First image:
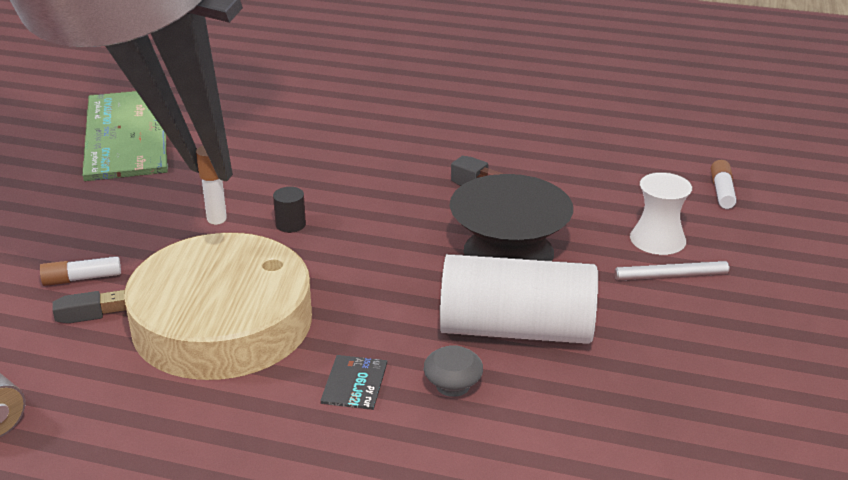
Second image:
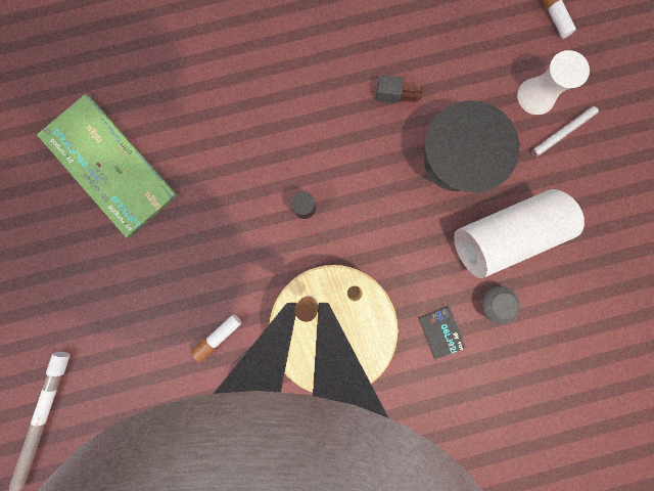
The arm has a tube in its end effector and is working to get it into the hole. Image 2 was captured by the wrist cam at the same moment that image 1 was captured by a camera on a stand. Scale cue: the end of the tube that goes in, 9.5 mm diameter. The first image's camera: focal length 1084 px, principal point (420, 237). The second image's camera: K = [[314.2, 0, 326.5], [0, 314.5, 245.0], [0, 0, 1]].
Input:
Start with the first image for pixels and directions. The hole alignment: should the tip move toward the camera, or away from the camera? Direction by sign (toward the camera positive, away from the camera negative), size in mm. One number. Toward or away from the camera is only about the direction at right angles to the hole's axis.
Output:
16.2
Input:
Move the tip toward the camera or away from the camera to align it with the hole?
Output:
Toward
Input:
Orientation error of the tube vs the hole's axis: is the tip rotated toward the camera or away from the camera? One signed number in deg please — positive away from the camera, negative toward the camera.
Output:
0
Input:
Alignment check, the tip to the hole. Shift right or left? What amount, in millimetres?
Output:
24.2 mm right
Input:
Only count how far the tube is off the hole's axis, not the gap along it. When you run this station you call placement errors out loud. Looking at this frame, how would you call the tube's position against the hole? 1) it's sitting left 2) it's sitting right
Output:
1
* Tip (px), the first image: (216, 219)
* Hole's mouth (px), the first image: (272, 264)
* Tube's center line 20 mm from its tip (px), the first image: (212, 184)
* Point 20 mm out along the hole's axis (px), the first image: (269, 230)
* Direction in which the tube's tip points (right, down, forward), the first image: [0.00, 0.83, 0.56]
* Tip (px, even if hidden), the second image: (310, 301)
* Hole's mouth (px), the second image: (354, 293)
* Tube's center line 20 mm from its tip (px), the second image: (308, 305)
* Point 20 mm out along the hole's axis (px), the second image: (357, 296)
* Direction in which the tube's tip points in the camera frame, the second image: [0.00, 0.07, 1.00]
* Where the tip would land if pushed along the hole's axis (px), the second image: (311, 298)
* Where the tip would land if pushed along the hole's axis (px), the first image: (220, 251)
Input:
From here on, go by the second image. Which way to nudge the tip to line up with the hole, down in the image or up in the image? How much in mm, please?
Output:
3.6 mm up
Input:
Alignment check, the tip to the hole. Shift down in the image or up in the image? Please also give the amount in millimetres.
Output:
3.6 mm up
